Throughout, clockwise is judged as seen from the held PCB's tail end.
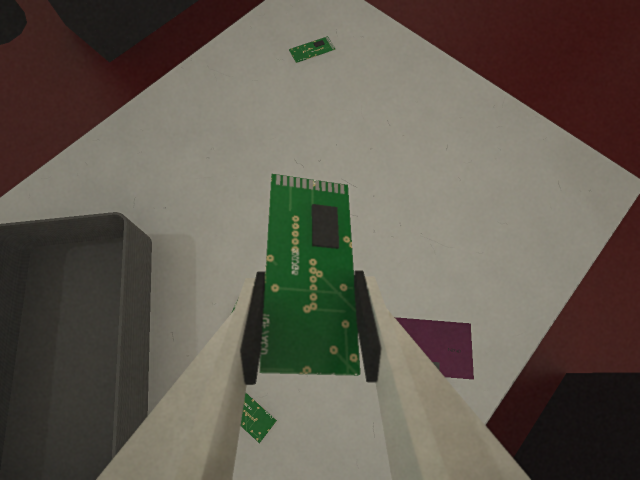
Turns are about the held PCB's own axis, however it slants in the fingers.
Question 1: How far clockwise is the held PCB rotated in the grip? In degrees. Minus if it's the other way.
13.0

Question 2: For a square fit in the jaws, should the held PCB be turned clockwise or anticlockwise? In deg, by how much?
anticlockwise, 13.0 degrees
